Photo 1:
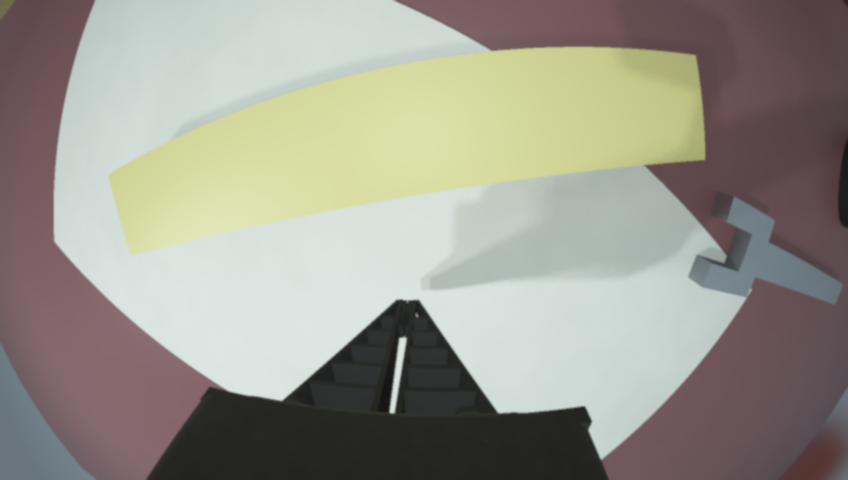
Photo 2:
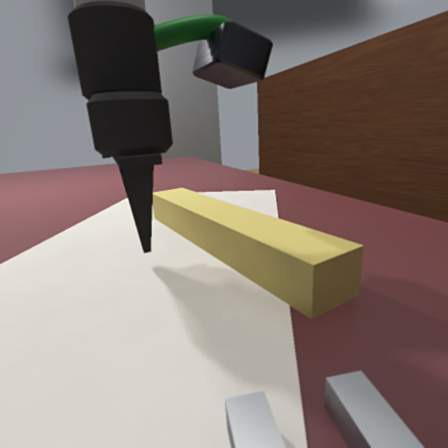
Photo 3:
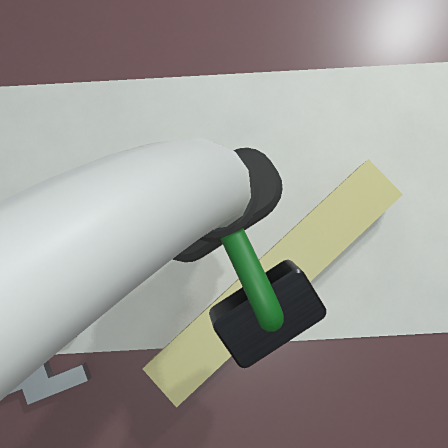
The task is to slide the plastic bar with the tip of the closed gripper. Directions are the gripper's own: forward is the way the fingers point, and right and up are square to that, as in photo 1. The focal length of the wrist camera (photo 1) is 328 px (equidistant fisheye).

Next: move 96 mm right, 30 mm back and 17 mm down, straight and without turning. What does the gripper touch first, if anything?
Nothing
